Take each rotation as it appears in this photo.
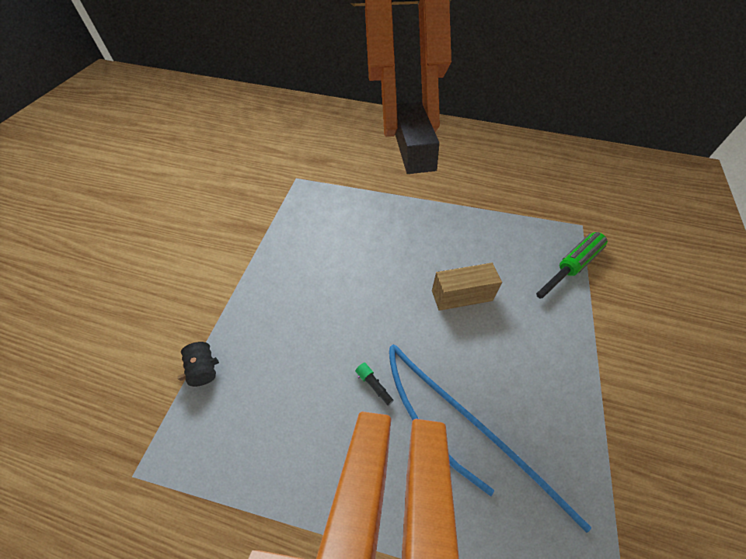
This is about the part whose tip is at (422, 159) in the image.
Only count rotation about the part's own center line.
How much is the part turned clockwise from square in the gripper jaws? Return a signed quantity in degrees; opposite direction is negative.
-2
